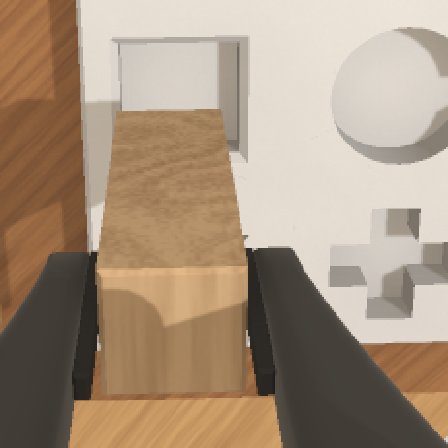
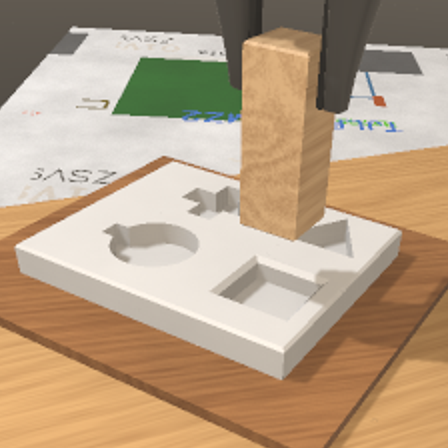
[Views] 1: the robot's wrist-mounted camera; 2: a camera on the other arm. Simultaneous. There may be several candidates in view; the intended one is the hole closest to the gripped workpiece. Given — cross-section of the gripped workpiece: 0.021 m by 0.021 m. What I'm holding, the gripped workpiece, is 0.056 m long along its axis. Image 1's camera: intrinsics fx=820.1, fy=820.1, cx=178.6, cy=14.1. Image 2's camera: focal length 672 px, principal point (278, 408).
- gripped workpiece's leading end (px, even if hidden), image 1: (169, 155)
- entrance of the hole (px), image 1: (180, 102)
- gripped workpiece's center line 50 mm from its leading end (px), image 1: (172, 309)
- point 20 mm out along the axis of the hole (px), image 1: (182, 139)
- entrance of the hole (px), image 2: (270, 285)
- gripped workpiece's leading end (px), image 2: (282, 222)
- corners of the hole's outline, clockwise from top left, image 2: (216, 290), (257, 258), (322, 280), (285, 316)
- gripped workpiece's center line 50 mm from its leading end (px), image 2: (292, 61)
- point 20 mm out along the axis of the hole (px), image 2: (273, 235)
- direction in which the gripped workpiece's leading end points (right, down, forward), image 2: [-0.05, 0.74, 0.67]
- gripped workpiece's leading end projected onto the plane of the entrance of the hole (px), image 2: (278, 286)
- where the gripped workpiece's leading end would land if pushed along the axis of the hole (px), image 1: (169, 106)
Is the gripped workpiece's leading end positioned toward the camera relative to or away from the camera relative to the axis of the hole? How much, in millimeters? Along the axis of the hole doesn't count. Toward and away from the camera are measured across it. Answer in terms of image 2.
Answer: toward, 0.4 mm
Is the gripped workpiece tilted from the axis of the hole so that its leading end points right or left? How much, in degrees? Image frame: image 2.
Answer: 0°
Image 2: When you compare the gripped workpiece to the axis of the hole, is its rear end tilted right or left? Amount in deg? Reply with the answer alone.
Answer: 0°
